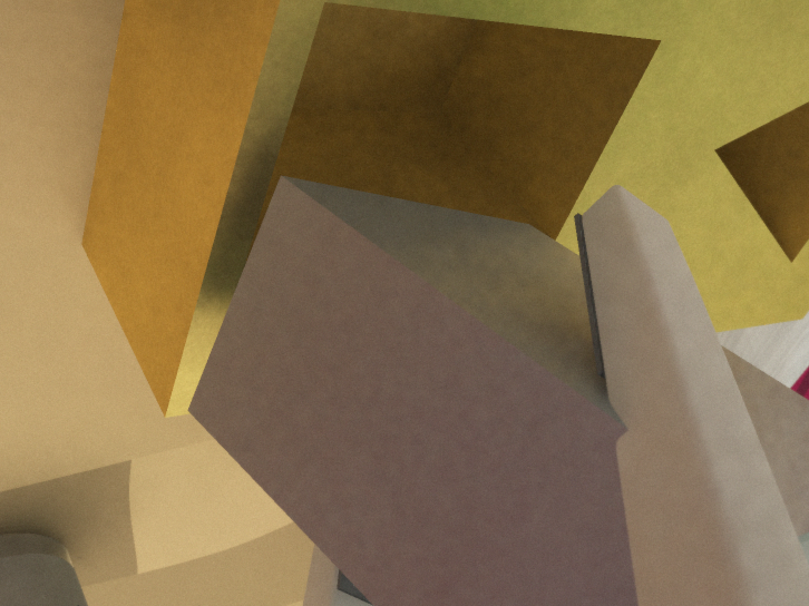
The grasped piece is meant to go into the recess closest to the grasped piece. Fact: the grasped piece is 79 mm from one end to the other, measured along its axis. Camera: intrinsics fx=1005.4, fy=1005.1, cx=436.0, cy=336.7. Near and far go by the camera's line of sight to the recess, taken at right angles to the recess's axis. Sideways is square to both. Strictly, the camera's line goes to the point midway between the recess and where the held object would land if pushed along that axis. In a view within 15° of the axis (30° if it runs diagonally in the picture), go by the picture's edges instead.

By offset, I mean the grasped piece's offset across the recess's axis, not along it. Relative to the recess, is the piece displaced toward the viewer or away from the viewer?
Away from the viewer
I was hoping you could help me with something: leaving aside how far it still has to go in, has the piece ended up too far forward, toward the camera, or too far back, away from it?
back
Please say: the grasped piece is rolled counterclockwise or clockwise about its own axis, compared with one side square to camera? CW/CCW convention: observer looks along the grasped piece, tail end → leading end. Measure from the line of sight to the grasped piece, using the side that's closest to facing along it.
Counterclockwise
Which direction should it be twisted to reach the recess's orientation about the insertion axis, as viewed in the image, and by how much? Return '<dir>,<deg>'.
counterclockwise,14
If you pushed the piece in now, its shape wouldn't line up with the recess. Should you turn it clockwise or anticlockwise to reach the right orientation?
Turn it anticlockwise.
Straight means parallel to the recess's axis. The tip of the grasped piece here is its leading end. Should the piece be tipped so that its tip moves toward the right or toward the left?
Its tip should move toward the right.
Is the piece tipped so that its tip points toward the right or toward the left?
Its tip points toward the left.
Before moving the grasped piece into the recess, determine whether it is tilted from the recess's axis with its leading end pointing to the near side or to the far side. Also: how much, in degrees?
0 degrees
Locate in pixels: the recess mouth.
[462, 145]
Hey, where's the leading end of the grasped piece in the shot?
[374, 306]
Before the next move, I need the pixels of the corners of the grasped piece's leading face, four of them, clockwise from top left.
[280, 177], [524, 225], [441, 396], [189, 406]
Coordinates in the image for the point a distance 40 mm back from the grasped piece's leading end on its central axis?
[554, 447]
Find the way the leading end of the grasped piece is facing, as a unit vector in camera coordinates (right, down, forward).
[-0.66, -0.51, 0.55]
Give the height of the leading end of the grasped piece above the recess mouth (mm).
7 mm
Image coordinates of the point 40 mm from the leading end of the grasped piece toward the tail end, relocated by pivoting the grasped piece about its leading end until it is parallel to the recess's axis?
[506, 494]
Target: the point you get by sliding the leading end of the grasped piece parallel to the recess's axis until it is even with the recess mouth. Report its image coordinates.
[355, 278]
